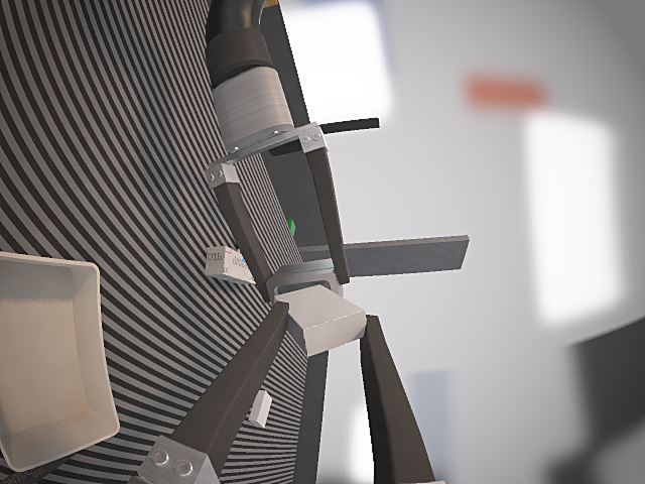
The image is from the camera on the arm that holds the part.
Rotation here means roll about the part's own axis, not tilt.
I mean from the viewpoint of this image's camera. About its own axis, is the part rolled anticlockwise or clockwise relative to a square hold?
Anticlockwise
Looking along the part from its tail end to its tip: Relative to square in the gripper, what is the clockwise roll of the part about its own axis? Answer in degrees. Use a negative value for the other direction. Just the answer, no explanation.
-17
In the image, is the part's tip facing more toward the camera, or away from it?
Away
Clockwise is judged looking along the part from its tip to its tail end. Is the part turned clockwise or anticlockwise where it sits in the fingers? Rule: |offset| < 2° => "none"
Clockwise
